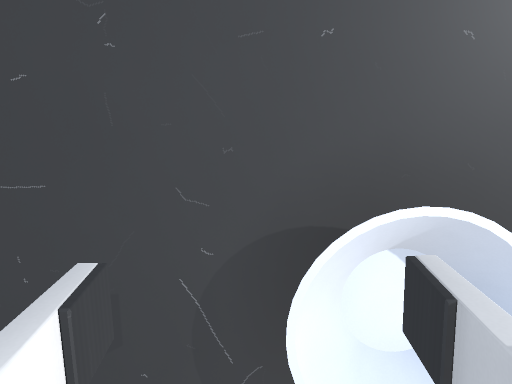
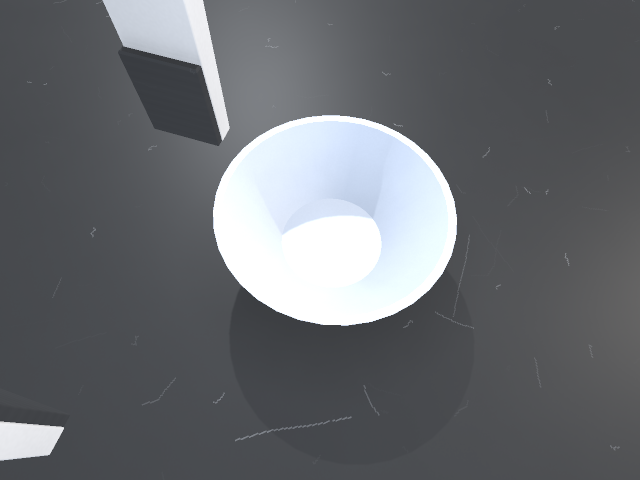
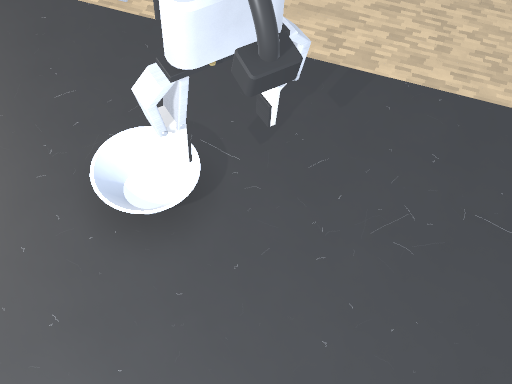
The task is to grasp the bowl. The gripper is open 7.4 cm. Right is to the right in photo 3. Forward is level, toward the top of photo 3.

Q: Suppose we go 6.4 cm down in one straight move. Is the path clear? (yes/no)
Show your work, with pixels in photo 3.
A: Path of the gripper's tip: [224, 136] to [225, 179]
Height above the table: 8.8 cm to 2.5 cm
After 5.4 cm, a finger hits the bowl at [189, 193].
Answer: no
